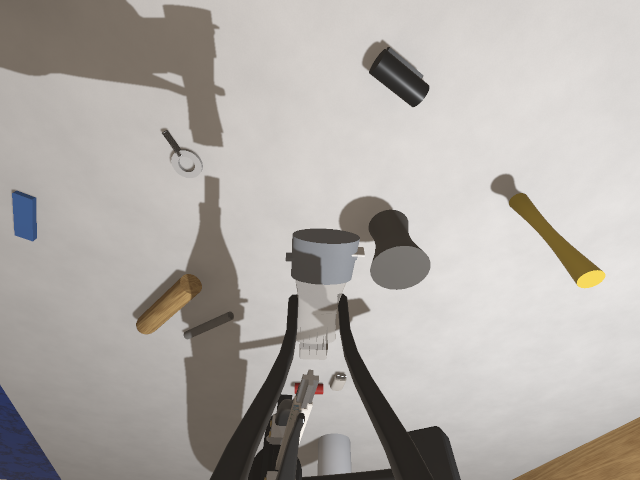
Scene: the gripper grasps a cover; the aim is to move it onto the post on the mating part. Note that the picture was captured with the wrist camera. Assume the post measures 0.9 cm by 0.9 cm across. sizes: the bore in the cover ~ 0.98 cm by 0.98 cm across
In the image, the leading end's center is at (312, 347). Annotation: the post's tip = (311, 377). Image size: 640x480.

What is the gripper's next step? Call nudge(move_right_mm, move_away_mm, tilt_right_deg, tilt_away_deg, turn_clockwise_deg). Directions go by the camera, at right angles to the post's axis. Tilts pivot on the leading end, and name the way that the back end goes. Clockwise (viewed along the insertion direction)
nudge(3.6, -0.8, 5, 6, 0)

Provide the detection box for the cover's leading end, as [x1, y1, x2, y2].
[299, 335, 326, 360]

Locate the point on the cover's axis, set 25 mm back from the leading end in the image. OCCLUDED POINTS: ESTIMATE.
(316, 317)

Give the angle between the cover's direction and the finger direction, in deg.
91

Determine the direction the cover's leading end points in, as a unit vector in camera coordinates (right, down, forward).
[-0.08, 0.76, 0.64]

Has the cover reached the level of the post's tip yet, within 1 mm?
No

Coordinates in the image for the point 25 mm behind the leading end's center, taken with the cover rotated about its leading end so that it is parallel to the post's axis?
(322, 314)

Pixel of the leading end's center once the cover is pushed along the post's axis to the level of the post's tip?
(305, 373)
